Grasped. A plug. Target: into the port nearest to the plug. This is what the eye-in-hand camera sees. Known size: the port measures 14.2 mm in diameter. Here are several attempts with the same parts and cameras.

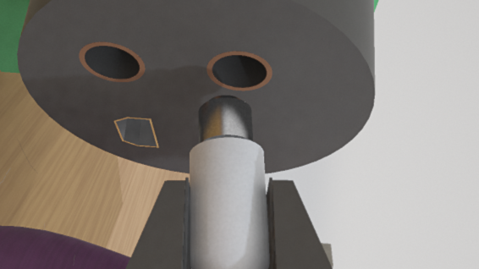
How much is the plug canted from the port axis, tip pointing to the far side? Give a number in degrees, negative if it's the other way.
0
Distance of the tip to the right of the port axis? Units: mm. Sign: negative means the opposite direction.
-3
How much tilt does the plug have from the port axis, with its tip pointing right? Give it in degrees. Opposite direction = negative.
-7
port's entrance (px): (239, 72)
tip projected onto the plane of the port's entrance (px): (227, 73)
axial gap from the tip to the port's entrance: 10 mm

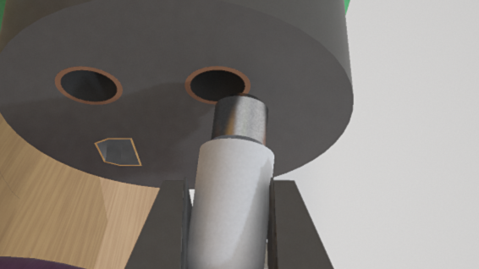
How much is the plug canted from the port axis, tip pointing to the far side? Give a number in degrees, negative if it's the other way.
-5
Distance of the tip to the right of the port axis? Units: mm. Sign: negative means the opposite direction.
6
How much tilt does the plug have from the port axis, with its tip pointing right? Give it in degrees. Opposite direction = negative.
6
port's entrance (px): (217, 86)
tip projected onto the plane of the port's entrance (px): (242, 82)
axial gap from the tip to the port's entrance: 6 mm

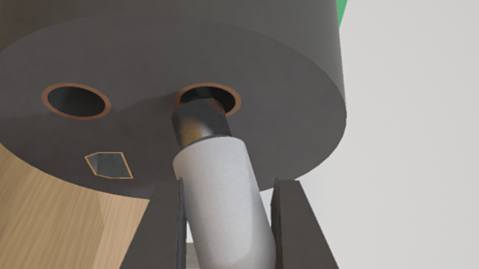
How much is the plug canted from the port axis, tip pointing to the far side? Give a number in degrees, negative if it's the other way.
-1
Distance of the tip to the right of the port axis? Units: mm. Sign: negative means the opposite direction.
-3
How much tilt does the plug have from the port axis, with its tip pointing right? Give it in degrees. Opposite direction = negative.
-15
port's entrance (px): (207, 102)
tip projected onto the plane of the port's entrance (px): (195, 102)
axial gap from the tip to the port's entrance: 1 mm

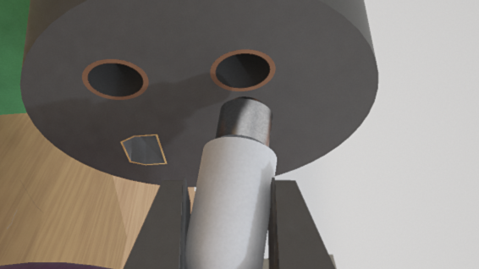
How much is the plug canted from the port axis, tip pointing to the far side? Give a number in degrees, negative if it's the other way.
0
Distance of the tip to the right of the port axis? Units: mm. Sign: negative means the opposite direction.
1
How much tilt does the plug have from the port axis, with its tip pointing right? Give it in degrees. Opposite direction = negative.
12
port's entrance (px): (242, 71)
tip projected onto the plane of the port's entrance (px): (245, 75)
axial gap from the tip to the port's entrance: 10 mm

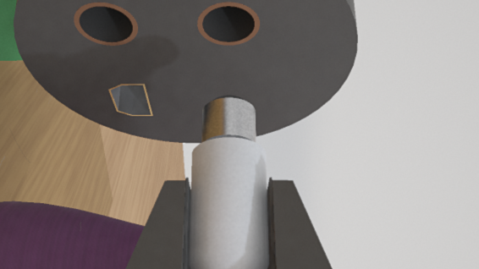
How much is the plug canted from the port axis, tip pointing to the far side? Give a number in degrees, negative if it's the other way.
0
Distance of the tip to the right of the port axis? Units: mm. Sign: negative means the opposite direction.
0
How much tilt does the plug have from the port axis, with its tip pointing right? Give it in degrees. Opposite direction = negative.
0
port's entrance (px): (228, 24)
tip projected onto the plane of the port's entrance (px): (228, 24)
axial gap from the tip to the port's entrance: 25 mm
